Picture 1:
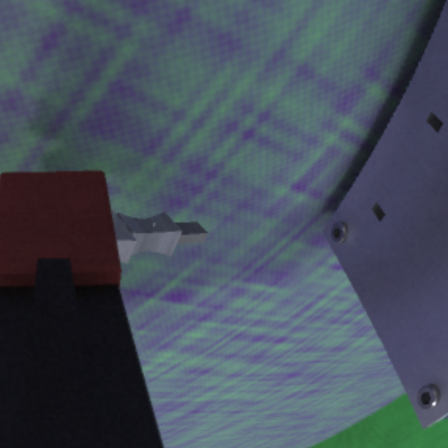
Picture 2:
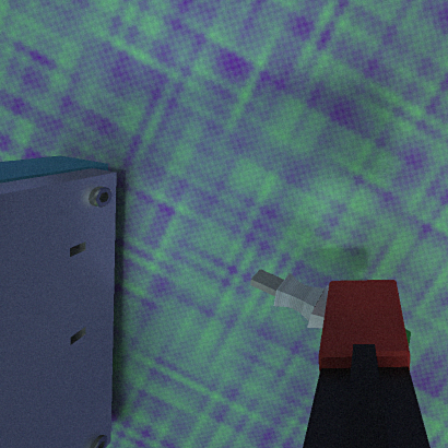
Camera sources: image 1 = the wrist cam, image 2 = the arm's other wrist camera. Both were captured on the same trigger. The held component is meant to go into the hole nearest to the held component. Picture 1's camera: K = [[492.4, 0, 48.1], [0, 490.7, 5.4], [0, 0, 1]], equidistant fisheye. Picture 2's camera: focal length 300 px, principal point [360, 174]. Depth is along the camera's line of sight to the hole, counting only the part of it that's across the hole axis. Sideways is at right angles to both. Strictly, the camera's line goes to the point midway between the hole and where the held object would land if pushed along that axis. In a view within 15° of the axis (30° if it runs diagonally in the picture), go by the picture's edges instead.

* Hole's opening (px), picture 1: [378, 211]
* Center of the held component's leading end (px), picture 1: [200, 231]
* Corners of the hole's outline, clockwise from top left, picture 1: [376, 201], [385, 214], [380, 222], [371, 209]
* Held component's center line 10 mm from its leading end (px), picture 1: [155, 234]
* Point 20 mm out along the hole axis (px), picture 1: [310, 219]
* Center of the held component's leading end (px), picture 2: [255, 276]
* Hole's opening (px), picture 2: [78, 249]
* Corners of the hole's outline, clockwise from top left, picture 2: [69, 248], [86, 241], [86, 250], [69, 257]
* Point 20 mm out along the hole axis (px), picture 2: [157, 262]
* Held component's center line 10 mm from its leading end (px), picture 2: [291, 293]
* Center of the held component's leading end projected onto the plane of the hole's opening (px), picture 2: [75, 246]
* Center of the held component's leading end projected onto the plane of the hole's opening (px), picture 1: [377, 217]

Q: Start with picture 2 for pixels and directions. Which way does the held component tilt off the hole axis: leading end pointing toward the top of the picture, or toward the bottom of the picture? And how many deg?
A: 13 deg up

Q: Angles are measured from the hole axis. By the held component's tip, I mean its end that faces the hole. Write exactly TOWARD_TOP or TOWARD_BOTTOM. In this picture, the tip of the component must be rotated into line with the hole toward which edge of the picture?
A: TOWARD_BOTTOM

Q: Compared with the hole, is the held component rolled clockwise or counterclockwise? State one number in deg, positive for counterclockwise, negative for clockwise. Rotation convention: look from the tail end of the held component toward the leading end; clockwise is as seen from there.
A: 15

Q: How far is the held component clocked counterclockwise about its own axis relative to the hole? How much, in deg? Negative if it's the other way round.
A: 15

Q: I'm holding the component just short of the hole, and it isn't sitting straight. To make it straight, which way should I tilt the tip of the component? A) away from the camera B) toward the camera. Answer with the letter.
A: B

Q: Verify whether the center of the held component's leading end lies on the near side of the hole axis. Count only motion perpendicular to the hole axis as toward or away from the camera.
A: Yes

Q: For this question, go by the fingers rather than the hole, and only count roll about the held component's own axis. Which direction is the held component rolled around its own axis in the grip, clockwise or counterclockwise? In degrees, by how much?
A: 5 deg counterclockwise
